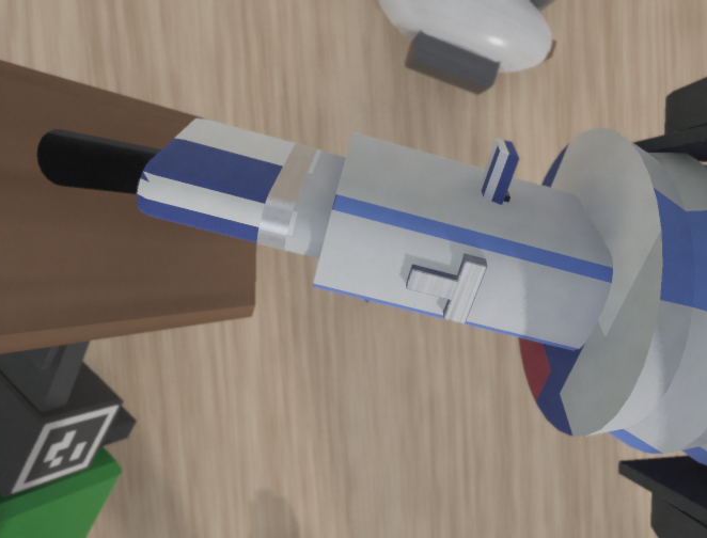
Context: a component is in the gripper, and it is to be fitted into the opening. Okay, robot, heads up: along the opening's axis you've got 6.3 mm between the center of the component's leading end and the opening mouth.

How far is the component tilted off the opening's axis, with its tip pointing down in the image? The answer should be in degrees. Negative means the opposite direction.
-17
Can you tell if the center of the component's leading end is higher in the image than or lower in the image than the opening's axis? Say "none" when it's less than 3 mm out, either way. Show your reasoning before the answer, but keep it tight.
Tip at [171, 160], opening at [123, 167]
Gap along the axis ≈ 6.3 mm
Pushed straight in, it lands at [122, 162]
Its miss has a component of 5.1 px up in the image
Scale that way ≈ 10.18 px/mm
Offset = 5.1 / 10.18 = 0.5 mm
Final answer: none
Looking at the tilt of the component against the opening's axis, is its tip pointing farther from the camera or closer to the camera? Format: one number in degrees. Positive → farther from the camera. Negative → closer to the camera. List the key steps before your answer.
If it were straight, the component would be seen about 48° from end-on
It's seen about 76° from end-on
Its rear end leans 76 - 48 = 28° farther from the camera, so its tip points closer to the camera
Final answer: -28
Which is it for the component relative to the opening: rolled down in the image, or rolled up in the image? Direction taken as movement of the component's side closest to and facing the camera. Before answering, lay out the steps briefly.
Across its tip, its midline runs from [168, 182] to [174, 138]
Matched to the opening, that would run from [165, 183] to [176, 137]
So it's rolled about 24° down in the image
Final answer: Down
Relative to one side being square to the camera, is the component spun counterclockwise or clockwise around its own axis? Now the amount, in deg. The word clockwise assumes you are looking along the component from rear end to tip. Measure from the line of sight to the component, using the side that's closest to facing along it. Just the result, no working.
Counterclockwise, 23 degrees
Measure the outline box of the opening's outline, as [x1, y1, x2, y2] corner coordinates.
[38, 130, 188, 198]
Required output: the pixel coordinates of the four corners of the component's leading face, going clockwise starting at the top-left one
[140, 169], [200, 114], [194, 153], [135, 218]
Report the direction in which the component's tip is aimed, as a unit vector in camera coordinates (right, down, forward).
[-0.96, -0.25, -0.13]
